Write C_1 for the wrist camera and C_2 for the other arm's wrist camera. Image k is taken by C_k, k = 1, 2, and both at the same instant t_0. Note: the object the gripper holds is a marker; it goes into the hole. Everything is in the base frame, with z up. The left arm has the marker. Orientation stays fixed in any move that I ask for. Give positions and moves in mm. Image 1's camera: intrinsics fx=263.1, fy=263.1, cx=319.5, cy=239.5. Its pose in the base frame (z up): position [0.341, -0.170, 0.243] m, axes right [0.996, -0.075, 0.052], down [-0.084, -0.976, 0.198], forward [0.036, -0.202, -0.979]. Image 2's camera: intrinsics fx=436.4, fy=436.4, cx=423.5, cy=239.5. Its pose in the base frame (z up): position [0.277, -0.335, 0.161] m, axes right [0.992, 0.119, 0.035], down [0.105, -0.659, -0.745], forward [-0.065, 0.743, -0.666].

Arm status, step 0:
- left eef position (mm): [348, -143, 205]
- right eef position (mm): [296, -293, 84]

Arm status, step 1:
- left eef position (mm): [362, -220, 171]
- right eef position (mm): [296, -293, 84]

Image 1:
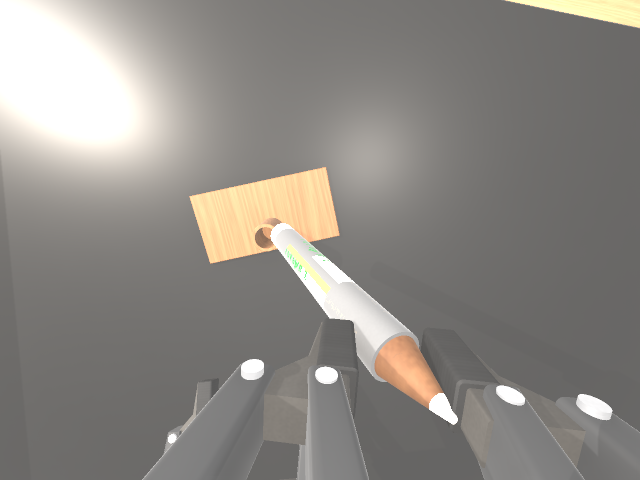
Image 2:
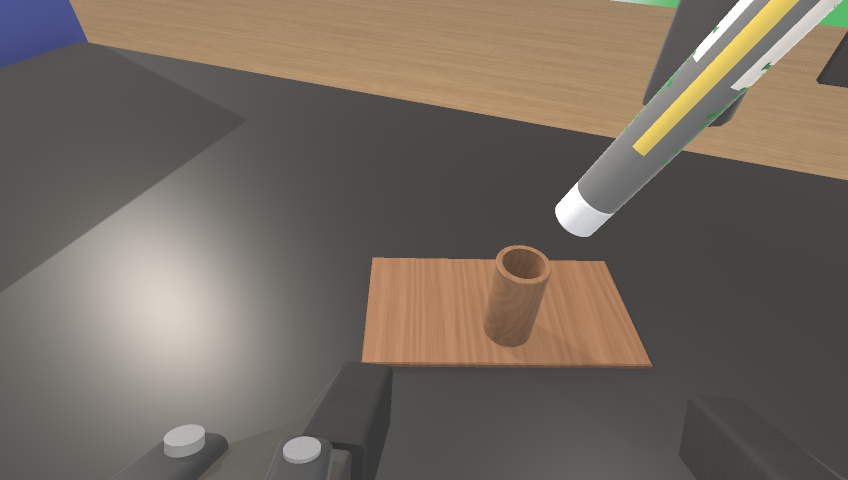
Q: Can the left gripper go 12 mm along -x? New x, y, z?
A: [350, -220, 171]
